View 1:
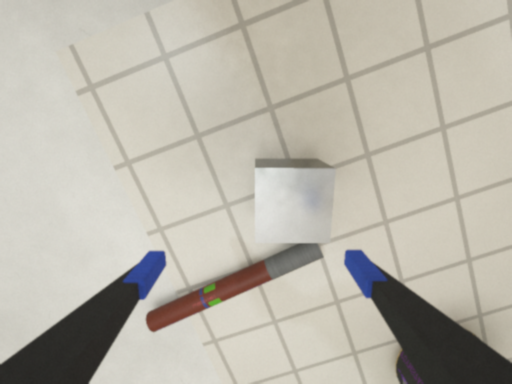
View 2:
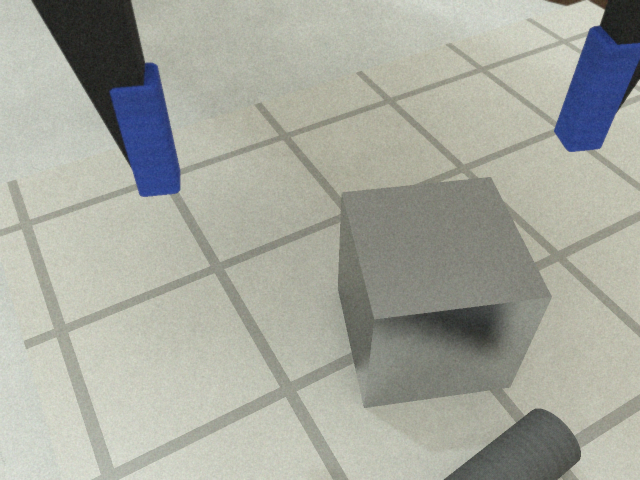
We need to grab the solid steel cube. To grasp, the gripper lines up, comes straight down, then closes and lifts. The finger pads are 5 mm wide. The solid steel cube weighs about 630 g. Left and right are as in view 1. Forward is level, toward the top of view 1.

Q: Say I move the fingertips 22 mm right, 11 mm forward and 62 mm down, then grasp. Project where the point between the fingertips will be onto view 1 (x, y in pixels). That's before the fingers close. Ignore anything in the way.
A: (289, 196)

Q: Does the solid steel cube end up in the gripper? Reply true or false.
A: true
